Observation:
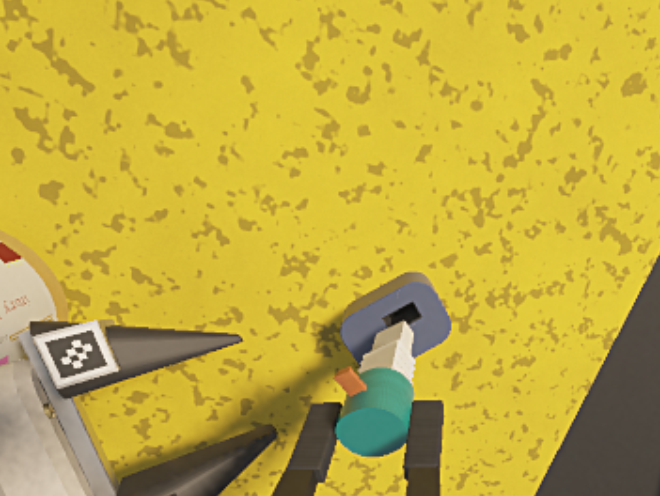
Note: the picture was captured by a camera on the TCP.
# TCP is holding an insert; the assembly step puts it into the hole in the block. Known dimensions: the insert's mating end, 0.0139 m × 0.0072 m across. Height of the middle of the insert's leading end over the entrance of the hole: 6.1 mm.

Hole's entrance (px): (402, 317)
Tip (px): (395, 332)
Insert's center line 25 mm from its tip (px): (386, 369)
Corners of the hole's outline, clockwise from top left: (383, 318), (412, 302), (421, 316), (392, 332)
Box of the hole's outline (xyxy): [383, 302, 421, 332]
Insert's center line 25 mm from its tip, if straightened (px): (398, 356)
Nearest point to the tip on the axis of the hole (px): (403, 322)
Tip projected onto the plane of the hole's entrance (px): (394, 327)

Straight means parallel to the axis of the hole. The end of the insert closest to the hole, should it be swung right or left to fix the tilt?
It should be swung left.

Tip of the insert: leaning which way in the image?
Right

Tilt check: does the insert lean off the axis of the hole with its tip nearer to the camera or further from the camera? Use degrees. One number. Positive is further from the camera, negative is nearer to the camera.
-12

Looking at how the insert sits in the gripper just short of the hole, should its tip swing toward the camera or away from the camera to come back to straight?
Its tip should swing 12° away from the camera.

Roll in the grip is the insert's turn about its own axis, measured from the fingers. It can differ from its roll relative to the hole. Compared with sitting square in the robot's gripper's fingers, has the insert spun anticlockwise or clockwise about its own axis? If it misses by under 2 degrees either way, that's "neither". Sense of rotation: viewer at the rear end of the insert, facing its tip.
Anticlockwise

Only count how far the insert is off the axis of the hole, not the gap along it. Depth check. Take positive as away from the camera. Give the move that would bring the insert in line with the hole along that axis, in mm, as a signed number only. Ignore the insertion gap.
-4

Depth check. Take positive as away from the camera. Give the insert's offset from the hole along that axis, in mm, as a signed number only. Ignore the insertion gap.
+4
